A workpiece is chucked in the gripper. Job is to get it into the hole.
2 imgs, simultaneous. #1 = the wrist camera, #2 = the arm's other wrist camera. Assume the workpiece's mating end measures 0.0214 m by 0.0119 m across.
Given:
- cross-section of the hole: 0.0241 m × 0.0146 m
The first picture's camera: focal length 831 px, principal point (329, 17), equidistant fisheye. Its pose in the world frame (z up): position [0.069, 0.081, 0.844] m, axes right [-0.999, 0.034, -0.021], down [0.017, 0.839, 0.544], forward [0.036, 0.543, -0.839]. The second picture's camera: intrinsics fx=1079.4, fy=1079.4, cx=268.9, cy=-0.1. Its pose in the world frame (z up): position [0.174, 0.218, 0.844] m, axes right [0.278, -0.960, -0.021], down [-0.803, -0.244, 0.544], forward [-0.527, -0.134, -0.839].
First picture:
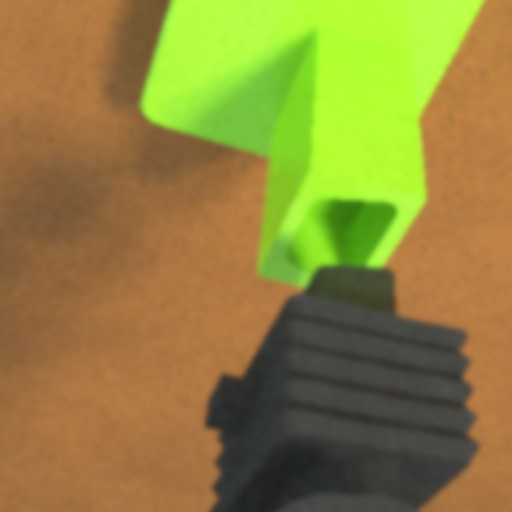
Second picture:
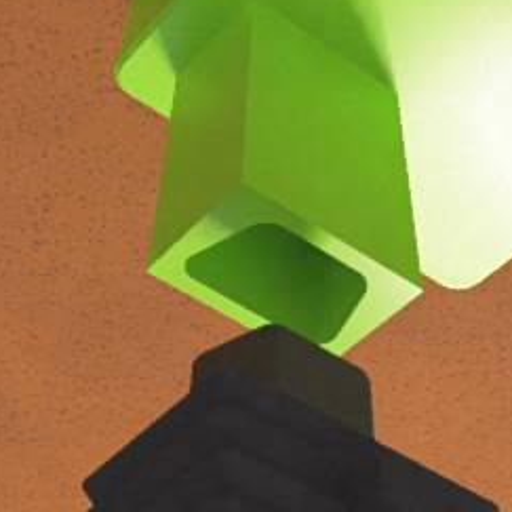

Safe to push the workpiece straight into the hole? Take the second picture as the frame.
Yes. It's lined up and straight, so guide it straight in.
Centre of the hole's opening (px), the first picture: (337, 240)
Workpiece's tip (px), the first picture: (336, 298)
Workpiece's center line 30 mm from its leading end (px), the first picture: (333, 464)
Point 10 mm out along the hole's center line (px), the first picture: (336, 285)
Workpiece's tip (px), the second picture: (291, 371)
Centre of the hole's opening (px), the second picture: (285, 281)
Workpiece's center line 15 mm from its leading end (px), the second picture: (291, 490)
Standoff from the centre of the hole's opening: 14 mm
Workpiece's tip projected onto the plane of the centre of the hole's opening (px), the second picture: (292, 283)
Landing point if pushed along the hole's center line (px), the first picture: (337, 236)

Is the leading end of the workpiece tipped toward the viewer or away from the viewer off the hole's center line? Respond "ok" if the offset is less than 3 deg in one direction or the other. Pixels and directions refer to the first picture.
ok
